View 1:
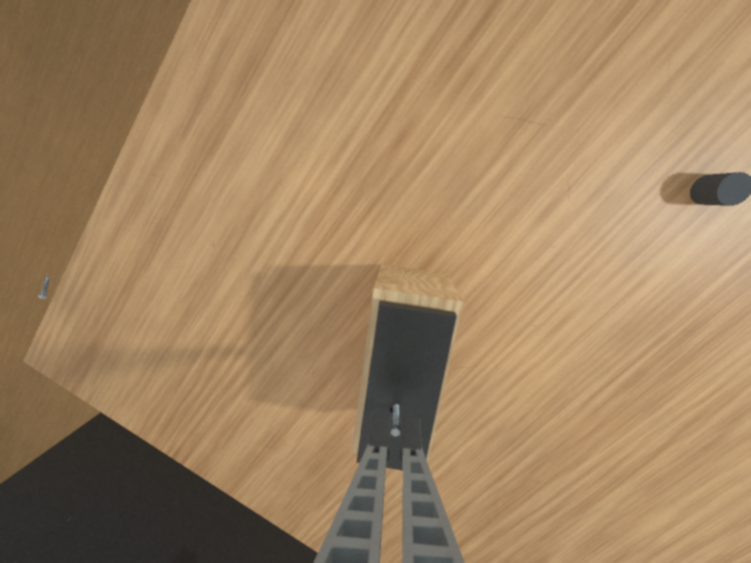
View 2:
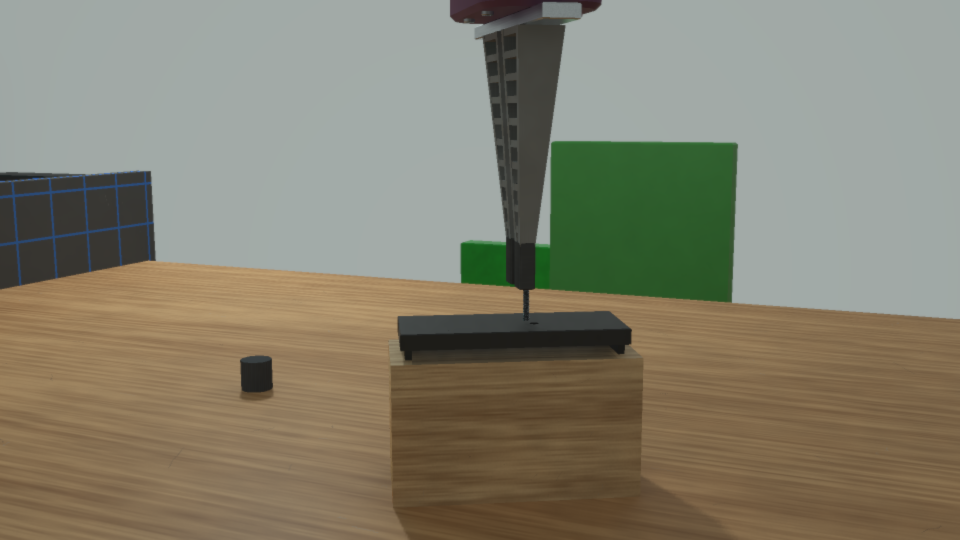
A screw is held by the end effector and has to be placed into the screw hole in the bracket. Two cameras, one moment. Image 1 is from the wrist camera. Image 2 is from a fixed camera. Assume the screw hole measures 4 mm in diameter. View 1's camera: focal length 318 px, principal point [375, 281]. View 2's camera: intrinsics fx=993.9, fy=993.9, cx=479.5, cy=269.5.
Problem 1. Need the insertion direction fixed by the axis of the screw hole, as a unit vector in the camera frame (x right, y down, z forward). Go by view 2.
[0.00, 0.99, 0.16]

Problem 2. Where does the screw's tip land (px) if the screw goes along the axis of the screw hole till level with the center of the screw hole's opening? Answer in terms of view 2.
[526, 322]

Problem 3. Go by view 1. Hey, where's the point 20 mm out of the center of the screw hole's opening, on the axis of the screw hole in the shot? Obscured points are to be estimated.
[391, 436]

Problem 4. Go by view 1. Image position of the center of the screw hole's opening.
[392, 410]

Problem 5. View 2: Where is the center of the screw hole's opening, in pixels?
[534, 323]

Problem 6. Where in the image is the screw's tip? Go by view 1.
[396, 406]

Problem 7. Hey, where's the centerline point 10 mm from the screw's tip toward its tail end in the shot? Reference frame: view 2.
[526, 298]

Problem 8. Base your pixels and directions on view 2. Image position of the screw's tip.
[526, 320]

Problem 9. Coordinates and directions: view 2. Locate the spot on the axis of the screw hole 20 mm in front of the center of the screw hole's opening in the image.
[534, 279]

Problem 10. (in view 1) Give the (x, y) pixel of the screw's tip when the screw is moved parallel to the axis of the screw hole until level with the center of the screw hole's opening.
[396, 405]

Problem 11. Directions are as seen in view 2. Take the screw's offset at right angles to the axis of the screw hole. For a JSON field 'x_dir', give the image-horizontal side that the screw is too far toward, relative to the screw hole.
left

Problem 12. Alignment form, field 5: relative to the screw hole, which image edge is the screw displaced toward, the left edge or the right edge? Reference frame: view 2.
Left edge

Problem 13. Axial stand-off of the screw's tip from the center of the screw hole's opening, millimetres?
1.1 mm

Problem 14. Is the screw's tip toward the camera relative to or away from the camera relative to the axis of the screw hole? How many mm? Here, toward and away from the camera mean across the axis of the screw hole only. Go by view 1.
toward, 3.3 mm

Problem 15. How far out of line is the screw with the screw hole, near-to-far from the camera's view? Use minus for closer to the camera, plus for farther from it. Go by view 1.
-3.3 mm

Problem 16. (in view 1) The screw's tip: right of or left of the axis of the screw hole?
right
